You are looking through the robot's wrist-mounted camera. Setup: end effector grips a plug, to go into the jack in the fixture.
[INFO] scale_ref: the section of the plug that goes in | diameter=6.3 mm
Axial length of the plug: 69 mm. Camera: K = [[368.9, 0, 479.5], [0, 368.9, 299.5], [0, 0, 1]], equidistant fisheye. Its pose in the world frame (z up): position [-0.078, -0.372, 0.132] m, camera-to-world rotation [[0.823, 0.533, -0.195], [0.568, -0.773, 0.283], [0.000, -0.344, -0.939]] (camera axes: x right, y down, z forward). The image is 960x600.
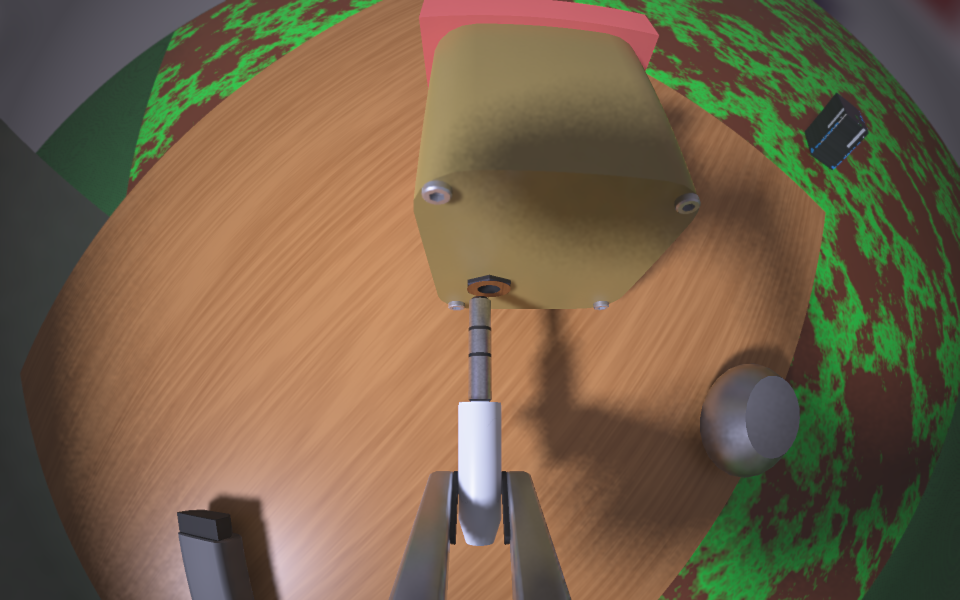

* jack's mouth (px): (488, 289)
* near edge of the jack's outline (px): (488, 284)
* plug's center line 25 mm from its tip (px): (480, 384)
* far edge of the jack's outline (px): (488, 293)
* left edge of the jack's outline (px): (477, 289)
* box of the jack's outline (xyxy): [477, 284, 500, 293]
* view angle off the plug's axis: 70°
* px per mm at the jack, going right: 3.4
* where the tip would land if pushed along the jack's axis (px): (480, 290)

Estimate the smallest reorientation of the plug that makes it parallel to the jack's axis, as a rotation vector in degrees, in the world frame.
[0, 0, 0]

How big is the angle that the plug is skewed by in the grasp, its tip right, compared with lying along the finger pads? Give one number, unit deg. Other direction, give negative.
0

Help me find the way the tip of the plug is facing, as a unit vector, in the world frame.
[-0.57, 0.82, 0.00]

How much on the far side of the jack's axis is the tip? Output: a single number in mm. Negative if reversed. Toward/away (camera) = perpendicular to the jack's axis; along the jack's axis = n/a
0.7
